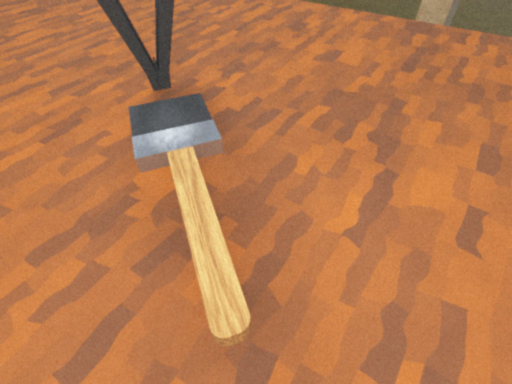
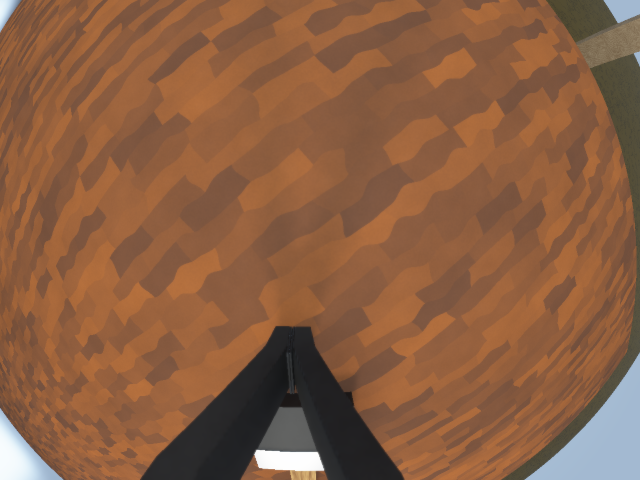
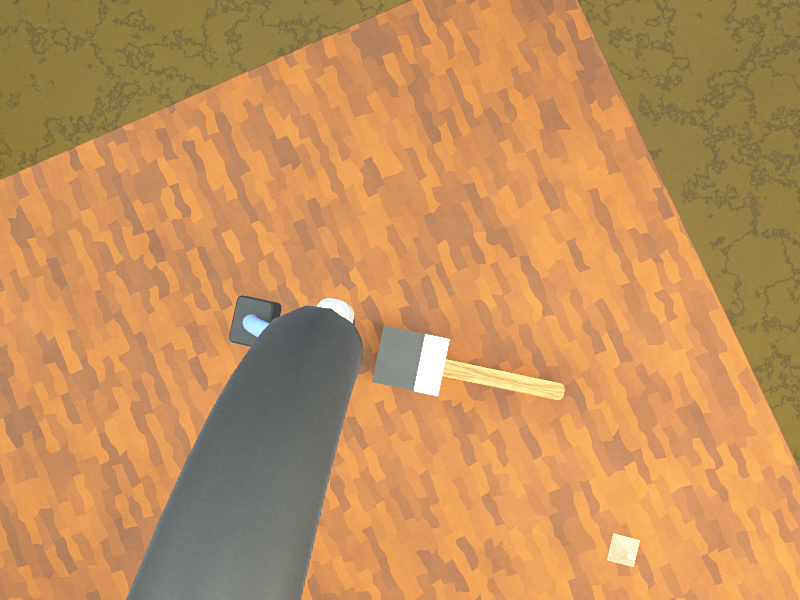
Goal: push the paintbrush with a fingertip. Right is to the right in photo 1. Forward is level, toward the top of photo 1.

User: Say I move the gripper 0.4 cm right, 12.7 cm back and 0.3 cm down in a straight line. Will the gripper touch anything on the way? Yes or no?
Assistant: Yes
